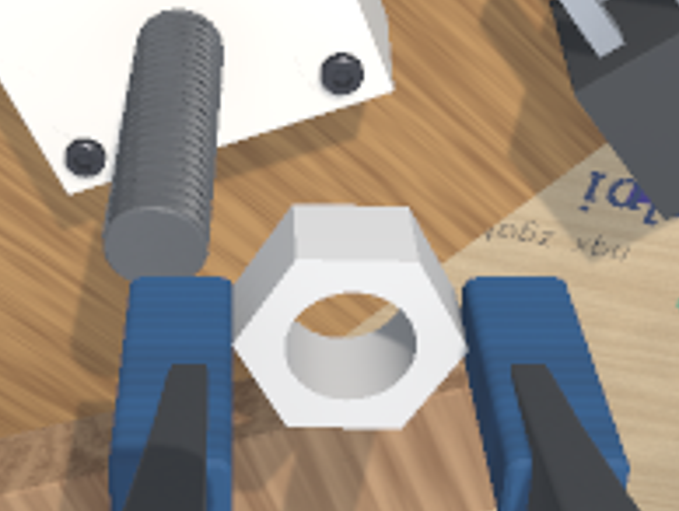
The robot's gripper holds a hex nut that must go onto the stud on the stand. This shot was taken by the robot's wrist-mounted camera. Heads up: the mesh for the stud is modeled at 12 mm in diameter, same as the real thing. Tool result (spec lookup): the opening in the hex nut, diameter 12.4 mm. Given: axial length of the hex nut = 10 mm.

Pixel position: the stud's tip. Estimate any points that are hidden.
(154, 249)
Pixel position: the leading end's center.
(344, 287)
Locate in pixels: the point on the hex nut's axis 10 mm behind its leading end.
(350, 346)
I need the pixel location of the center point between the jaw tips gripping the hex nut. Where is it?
(346, 307)
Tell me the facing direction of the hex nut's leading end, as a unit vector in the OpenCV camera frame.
[0.00, -0.54, 0.84]
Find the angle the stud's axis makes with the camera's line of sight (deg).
39°
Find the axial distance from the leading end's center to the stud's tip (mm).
12.9 mm
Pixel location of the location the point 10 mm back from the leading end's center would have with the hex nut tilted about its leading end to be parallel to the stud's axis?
(346, 356)
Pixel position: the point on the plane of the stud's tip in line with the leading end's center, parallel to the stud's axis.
(341, 208)
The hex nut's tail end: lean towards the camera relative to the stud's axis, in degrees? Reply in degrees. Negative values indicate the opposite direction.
7
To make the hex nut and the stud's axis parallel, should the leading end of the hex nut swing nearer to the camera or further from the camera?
nearer
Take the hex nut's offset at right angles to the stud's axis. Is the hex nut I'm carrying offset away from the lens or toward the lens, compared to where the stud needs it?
It's offset toward the lens.
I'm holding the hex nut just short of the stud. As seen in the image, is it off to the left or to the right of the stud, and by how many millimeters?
To the right, 19.9 mm
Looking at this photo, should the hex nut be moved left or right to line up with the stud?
It should be moved left.
